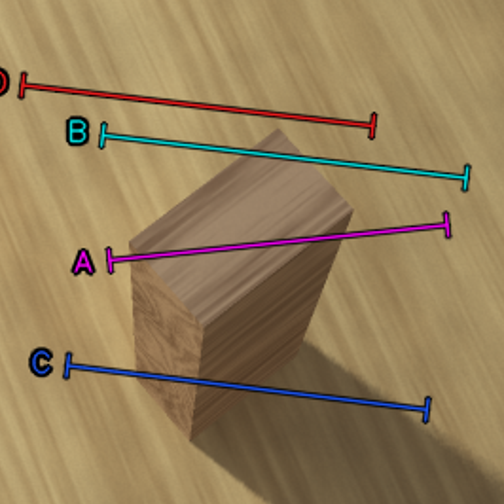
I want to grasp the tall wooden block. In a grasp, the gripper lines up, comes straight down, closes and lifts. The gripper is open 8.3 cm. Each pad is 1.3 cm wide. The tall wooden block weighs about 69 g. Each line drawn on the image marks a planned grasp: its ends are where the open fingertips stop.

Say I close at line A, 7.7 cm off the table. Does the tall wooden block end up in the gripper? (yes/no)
no
